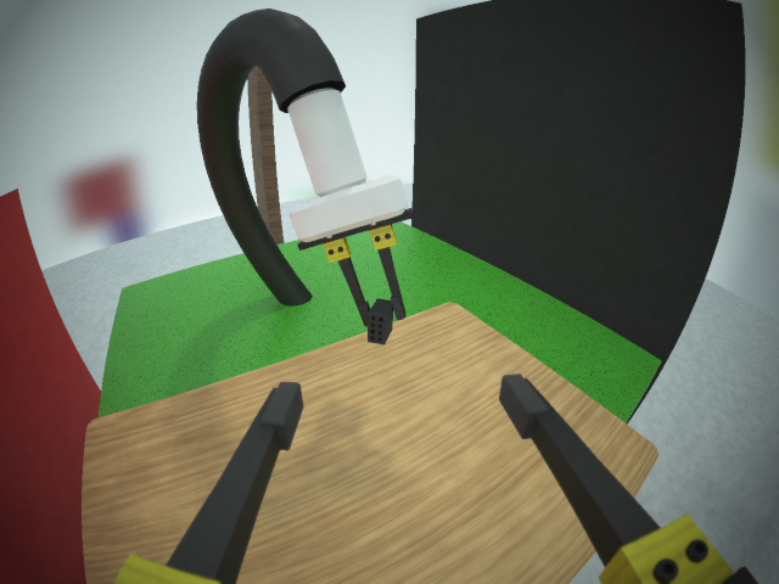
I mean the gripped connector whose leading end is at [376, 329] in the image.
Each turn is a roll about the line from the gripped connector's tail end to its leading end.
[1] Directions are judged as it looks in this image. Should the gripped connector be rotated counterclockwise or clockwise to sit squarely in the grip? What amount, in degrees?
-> 19° counterclockwise
